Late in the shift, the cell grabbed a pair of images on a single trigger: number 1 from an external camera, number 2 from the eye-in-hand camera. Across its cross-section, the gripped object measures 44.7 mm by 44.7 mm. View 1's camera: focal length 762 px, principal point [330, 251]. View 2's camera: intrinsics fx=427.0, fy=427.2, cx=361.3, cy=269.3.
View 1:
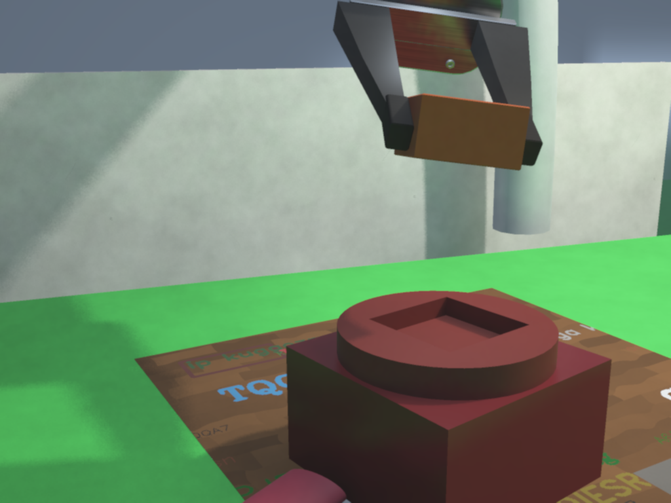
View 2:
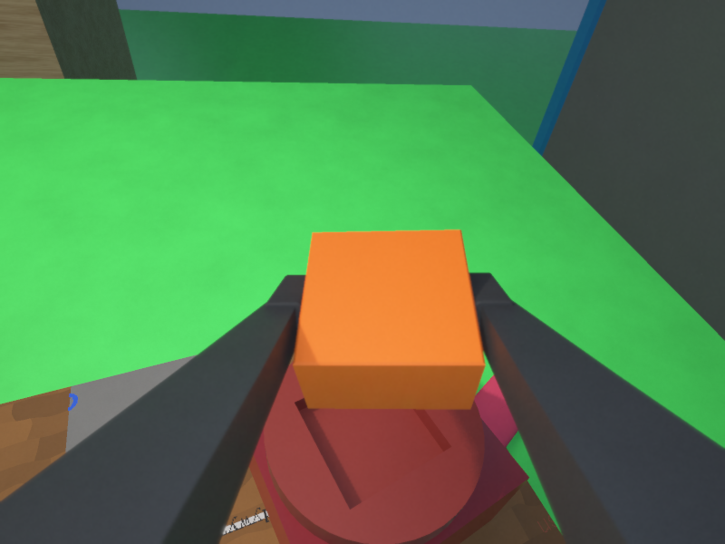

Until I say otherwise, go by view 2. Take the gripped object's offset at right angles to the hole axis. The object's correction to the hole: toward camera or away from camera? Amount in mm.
Away from camera, 8 mm.

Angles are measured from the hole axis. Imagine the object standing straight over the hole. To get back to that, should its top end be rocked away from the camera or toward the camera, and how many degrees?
Away from the camera, 7 degrees.

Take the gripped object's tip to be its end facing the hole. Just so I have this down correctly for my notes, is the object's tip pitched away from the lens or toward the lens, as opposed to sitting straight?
Away

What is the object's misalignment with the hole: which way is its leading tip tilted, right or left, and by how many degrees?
Right, 7 degrees

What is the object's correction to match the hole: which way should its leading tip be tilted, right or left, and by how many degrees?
Left, 7 degrees

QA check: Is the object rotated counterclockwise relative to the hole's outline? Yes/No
No

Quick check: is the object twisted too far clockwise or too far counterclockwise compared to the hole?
clockwise

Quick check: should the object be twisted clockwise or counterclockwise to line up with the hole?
counterclockwise
